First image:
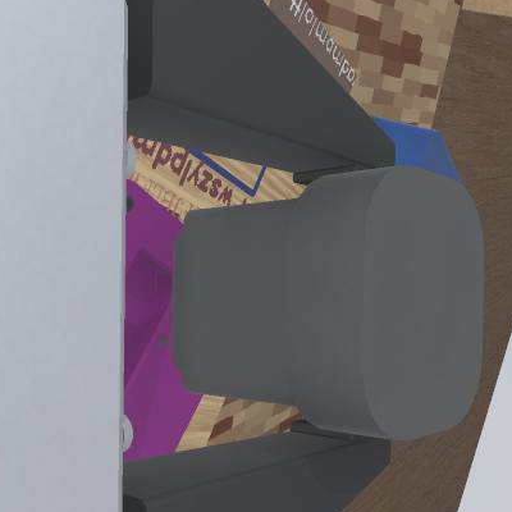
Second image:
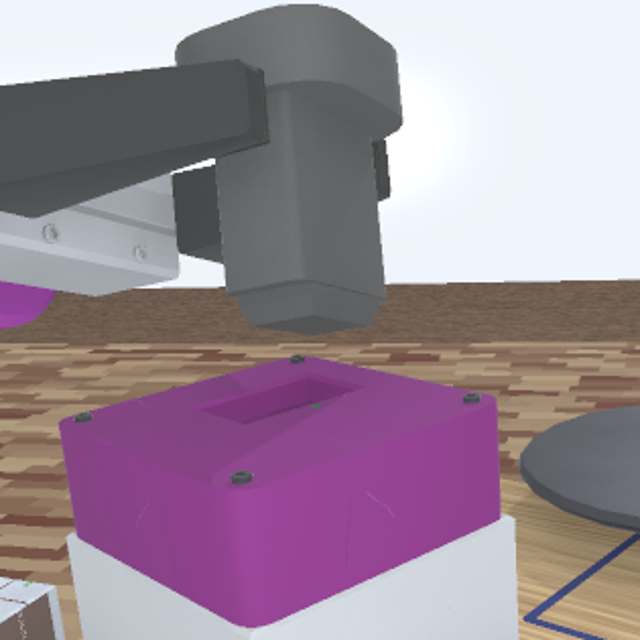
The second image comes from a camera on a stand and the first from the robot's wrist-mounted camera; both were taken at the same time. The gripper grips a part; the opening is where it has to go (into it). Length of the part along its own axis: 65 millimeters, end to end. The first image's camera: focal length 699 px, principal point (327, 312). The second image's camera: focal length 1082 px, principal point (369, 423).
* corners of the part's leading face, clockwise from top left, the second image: (252, 326), (313, 315), (369, 325), (313, 335)
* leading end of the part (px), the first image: (198, 301)
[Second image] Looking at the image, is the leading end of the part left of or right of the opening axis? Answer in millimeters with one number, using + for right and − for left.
9.5
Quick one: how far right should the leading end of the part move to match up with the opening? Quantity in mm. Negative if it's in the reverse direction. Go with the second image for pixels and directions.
-9.5
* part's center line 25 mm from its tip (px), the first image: (273, 302)
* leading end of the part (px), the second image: (313, 326)
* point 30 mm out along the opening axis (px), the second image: (265, 267)
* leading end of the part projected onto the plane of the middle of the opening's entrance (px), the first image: (154, 283)
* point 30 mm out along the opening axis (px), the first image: (226, 368)
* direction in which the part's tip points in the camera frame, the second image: [0.09, 0.99, -0.06]
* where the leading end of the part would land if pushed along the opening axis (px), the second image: (318, 384)
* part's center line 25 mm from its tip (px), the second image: (303, 221)
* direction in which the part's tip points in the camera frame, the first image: [-0.79, -0.02, 0.62]
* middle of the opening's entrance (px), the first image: (132, 325)
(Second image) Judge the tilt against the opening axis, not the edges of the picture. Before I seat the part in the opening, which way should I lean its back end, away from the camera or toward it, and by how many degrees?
Toward the camera, by 21 degrees.
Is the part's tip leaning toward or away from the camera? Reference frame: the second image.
It's leaning toward the camera.
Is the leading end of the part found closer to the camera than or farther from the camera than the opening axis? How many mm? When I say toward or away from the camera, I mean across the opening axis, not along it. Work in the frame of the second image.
7.2 mm farther
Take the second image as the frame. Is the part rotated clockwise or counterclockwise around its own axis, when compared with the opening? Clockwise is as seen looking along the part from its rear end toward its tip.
counterclockwise
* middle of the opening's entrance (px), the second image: (278, 396)
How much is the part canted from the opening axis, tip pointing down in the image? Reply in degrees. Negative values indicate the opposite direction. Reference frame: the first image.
14
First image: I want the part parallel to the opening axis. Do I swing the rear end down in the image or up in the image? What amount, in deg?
14° down
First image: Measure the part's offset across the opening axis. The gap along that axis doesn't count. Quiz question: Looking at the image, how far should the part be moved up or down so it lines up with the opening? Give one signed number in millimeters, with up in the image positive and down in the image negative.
-11.9 mm
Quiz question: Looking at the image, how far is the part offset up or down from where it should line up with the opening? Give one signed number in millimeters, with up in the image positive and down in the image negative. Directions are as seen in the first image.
+11.9 mm
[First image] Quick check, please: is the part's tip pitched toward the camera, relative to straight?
No
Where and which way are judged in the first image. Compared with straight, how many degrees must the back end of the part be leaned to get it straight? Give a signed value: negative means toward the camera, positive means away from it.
+16°
